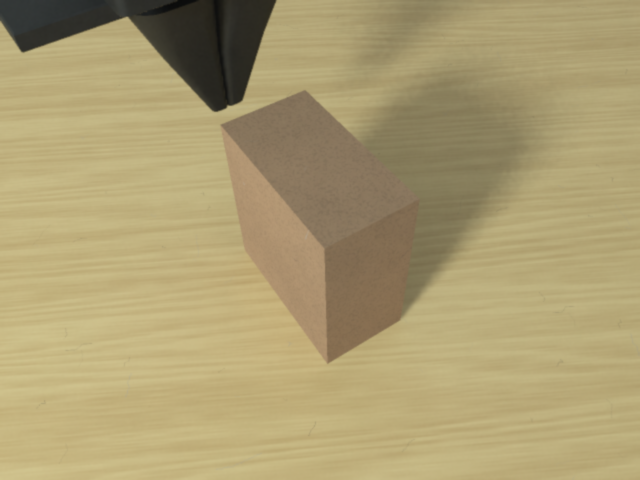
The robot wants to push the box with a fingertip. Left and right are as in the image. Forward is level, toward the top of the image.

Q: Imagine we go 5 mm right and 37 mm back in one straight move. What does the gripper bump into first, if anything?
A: The box
